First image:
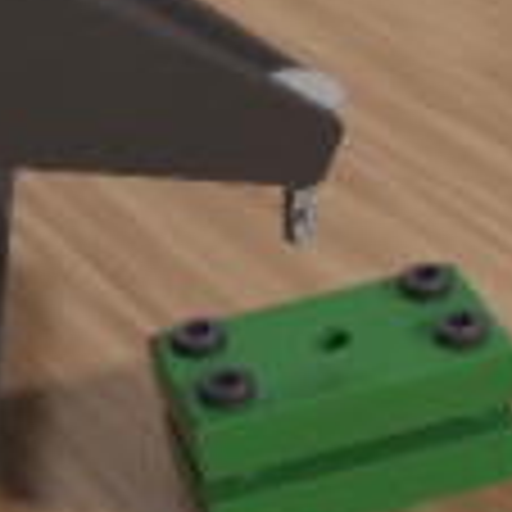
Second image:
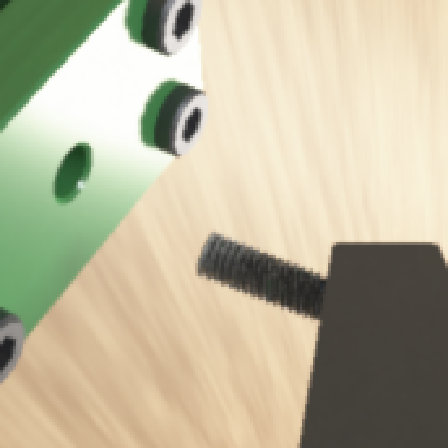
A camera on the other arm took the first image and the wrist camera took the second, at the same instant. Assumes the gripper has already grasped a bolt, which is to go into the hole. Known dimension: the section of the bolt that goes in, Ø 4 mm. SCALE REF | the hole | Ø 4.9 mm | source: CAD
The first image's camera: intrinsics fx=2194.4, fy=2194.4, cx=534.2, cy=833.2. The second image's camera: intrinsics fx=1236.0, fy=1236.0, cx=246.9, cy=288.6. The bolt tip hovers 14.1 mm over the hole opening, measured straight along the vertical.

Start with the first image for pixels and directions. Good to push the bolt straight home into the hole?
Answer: No. Swing the bolt's tail end 8° to the left and 4° away from the viewer, pivoting on its leading end. Shift the bolt 1.8 mm to the right. Then slide it straight in.
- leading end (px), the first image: (299, 237)
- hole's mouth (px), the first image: (328, 339)
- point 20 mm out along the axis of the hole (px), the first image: (307, 186)
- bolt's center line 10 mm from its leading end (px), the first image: (300, 160)
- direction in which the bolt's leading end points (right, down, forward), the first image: [-0.09, 0.69, 0.72]
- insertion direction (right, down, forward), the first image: [0.06, 0.73, 0.68]
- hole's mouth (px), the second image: (73, 173)
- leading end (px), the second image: (205, 253)
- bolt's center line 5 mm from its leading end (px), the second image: (263, 276)
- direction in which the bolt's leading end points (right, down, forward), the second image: [-0.92, -0.37, 0.16]
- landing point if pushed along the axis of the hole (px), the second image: (60, 188)
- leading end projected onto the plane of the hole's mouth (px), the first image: (314, 342)
